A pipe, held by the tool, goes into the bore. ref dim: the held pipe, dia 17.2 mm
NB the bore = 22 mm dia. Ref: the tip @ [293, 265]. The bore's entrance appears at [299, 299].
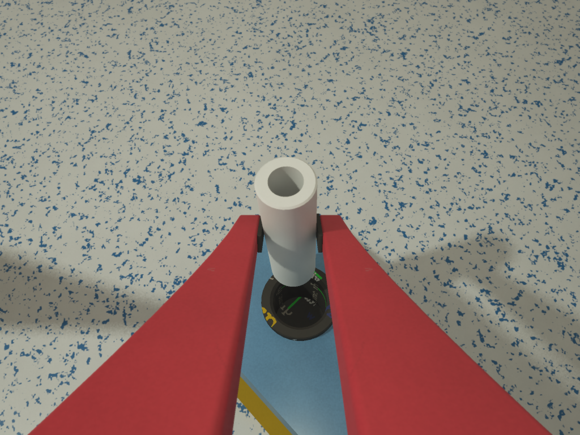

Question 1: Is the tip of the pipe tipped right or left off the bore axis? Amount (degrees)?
1 degree right
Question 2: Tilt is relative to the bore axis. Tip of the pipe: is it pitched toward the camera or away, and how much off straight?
Away, 2°
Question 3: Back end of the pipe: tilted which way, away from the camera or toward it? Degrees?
Toward the camera, 2°
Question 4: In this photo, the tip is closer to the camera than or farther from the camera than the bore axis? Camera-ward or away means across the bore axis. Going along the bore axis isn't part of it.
Farther
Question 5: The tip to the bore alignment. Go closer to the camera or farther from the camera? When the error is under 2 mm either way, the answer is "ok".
Closer
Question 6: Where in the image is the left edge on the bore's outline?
[272, 299]
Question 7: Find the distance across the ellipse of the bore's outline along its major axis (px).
54
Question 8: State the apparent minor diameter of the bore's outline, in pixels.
52
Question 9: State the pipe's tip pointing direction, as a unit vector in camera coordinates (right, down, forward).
[0.04, 0.48, 0.88]
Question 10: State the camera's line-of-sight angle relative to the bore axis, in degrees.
20
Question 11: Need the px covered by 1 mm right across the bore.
2.5
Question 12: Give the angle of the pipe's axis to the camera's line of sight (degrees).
23
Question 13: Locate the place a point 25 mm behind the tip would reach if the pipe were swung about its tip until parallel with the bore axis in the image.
[292, 235]
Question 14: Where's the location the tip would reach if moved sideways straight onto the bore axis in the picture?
[300, 288]
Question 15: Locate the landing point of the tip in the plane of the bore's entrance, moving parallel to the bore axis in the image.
[293, 277]
